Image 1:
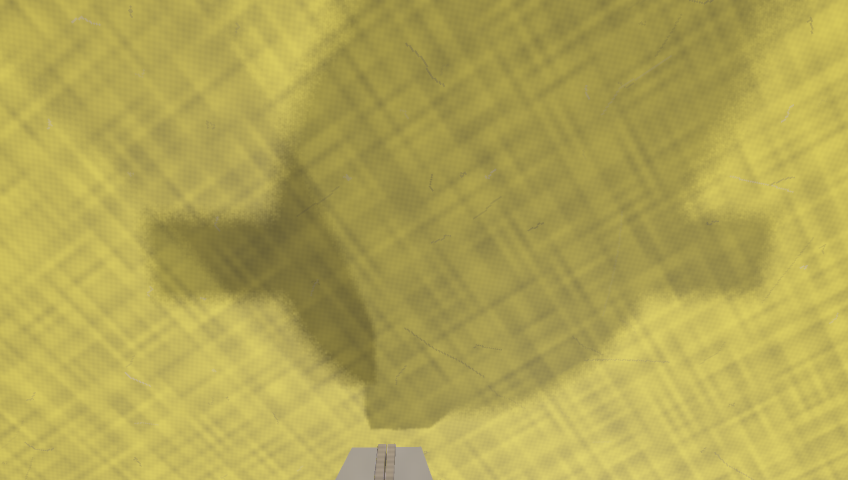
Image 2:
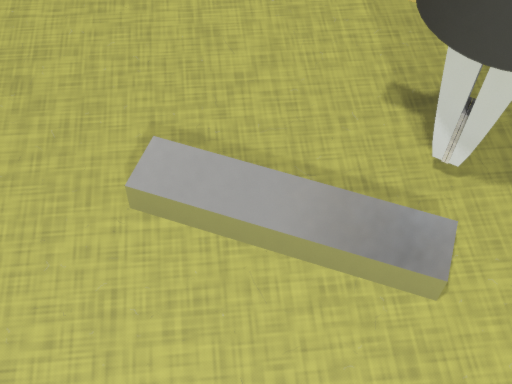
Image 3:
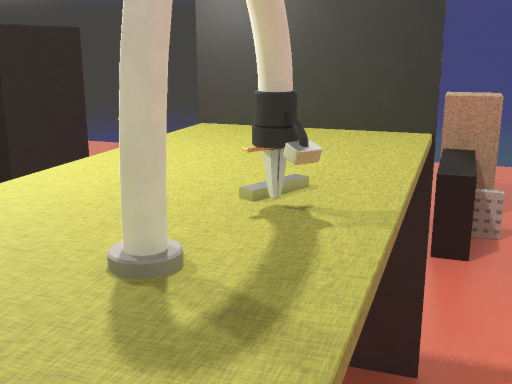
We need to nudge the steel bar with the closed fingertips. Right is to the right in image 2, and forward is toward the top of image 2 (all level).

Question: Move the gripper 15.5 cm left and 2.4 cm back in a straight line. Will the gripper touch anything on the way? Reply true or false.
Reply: true
